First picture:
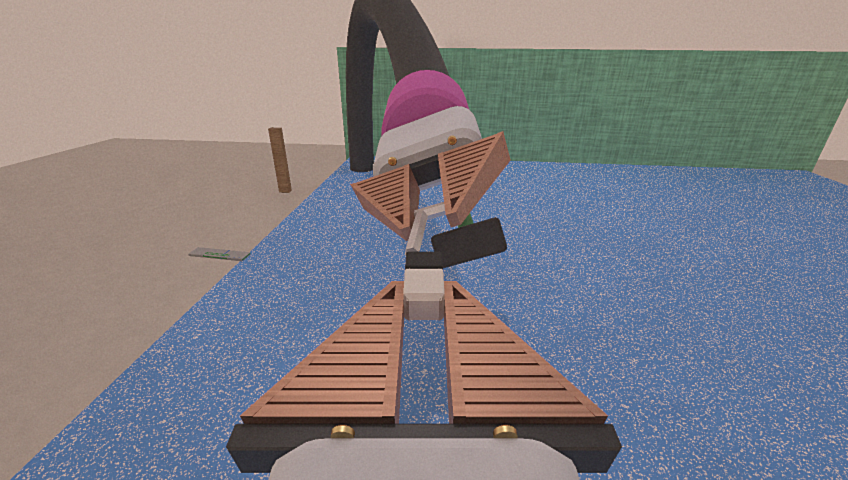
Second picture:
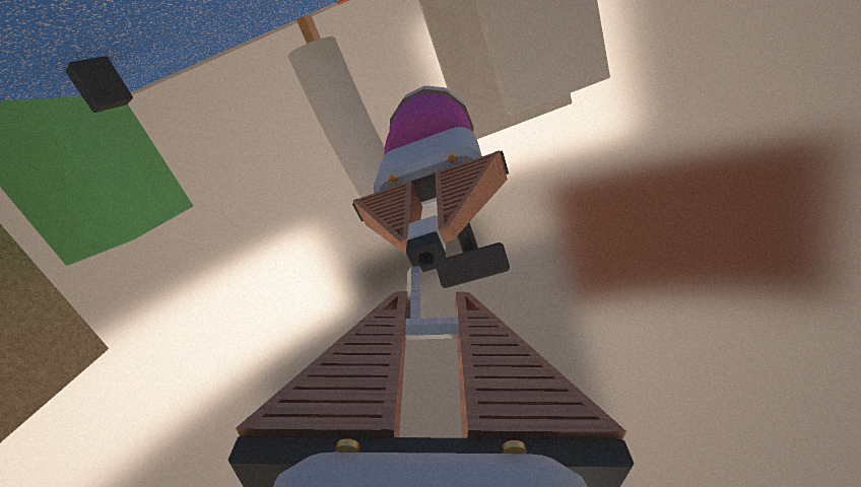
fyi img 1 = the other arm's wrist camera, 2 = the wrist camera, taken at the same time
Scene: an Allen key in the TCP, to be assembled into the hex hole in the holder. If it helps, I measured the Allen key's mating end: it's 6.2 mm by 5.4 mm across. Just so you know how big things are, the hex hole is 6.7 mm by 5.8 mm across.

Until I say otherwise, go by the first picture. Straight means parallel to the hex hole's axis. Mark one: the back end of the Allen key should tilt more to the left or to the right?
left

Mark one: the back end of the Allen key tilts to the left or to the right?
right

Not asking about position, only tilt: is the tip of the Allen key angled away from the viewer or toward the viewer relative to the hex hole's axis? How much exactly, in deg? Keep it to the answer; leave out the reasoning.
Toward, 7°

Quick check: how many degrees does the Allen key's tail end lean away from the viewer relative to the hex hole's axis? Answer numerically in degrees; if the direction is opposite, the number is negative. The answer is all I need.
7

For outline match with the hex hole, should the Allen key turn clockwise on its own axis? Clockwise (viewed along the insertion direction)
No

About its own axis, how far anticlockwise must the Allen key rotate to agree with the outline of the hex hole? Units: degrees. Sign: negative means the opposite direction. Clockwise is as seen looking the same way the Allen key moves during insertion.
20
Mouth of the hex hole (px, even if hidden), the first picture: (424, 264)
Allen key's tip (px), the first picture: (411, 253)
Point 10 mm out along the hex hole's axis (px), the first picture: (424, 248)
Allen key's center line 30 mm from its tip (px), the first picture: (420, 220)
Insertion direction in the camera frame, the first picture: [0.00, 0.58, -0.82]
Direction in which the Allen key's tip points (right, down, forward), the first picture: [-0.11, 0.47, -0.88]
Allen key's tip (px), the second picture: (415, 272)
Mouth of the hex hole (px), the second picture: (426, 258)
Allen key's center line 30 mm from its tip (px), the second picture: (415, 316)
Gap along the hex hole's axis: 6 mm
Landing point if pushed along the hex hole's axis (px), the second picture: (415, 263)
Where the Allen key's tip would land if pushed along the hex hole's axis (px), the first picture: (411, 262)
